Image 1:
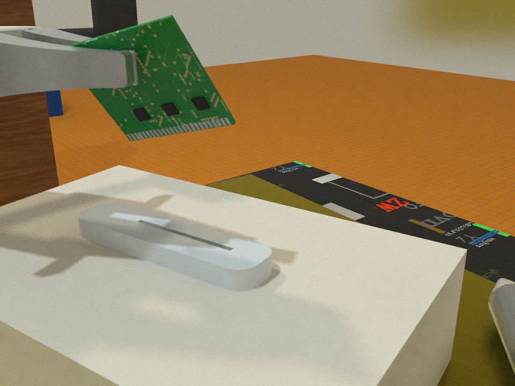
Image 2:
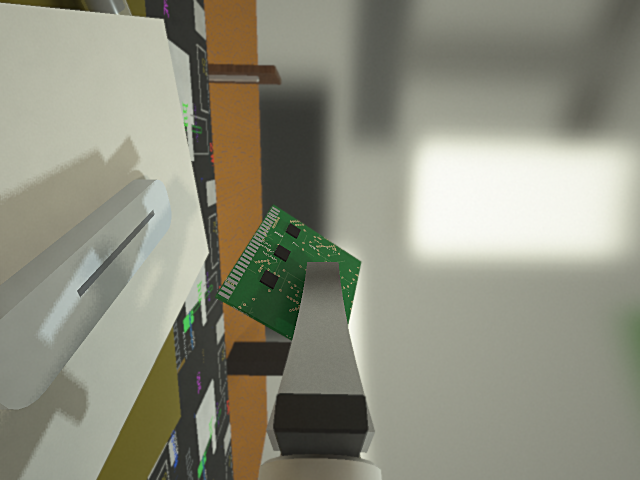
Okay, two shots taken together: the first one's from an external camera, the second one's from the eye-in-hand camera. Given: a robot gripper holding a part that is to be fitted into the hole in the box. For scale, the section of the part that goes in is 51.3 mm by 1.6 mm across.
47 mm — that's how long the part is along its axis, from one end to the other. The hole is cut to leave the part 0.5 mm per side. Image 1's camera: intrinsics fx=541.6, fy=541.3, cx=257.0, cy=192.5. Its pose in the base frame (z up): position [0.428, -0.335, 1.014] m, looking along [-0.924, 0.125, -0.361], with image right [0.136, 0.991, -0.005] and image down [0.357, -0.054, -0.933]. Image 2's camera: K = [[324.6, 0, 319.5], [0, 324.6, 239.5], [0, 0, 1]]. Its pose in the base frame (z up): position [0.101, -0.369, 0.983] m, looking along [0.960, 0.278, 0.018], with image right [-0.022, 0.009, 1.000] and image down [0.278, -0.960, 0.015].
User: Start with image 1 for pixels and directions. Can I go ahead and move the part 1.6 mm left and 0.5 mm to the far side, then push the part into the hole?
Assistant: Not yet. Swing the part's tail end 27 degrees right and 20 degrees to the far side, pivoting on its leading end. Roll it 12 degrees clockwise, as seen from its tail end. Then make that move, and push it straight in.
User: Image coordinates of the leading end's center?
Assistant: (180, 132)
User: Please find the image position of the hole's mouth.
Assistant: (182, 234)
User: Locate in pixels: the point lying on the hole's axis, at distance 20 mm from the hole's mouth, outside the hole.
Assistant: (179, 190)
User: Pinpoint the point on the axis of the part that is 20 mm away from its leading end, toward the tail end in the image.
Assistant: (153, 93)
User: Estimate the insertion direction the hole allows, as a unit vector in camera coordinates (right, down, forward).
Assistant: [0.01, 0.93, 0.36]
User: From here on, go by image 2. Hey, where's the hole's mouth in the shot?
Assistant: (123, 245)
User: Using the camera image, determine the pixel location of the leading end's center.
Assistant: (248, 243)
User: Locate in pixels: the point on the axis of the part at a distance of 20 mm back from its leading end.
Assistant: (294, 271)
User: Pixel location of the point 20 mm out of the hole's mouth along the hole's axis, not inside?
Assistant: (178, 246)
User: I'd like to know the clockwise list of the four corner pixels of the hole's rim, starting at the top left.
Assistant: (153, 209), (154, 214), (80, 297), (76, 290)
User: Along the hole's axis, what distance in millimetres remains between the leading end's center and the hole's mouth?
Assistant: 44.9 mm
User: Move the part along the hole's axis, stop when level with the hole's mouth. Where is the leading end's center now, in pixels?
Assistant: (124, 241)
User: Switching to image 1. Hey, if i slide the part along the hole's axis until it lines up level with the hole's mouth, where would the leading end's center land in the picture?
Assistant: (186, 234)
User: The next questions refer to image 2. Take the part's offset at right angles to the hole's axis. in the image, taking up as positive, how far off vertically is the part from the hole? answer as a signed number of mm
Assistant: +1.4 mm
